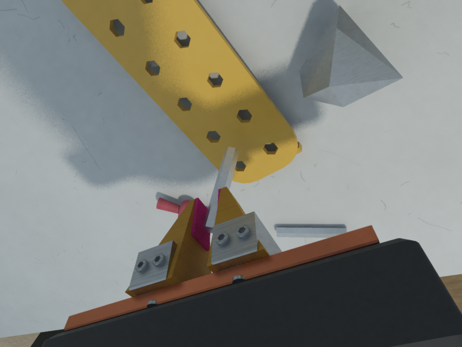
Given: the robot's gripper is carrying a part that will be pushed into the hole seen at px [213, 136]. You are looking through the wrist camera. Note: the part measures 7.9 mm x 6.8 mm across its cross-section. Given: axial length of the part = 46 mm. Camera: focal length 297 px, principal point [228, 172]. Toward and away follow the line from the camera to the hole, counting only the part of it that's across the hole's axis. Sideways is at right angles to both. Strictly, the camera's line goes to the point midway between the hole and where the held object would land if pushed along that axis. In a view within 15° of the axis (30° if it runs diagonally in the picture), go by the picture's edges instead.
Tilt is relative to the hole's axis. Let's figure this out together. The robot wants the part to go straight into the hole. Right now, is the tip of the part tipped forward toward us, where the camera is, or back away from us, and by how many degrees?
Forward toward us, 21 degrees.
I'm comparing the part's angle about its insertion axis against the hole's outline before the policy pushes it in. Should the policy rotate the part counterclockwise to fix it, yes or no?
Yes.
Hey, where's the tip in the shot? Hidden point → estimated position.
[232, 150]
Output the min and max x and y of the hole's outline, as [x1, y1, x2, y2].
[206, 130, 220, 142]
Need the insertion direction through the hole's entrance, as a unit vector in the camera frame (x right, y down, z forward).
[0.21, -0.59, 0.78]
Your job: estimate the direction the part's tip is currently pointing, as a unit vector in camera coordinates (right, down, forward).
[0.23, -0.83, 0.50]
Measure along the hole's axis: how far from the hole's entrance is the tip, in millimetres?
9 mm
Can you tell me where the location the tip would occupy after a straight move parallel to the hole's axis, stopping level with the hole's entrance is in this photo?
[235, 142]
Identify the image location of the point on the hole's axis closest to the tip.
[209, 144]
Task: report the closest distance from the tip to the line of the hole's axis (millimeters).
13 mm
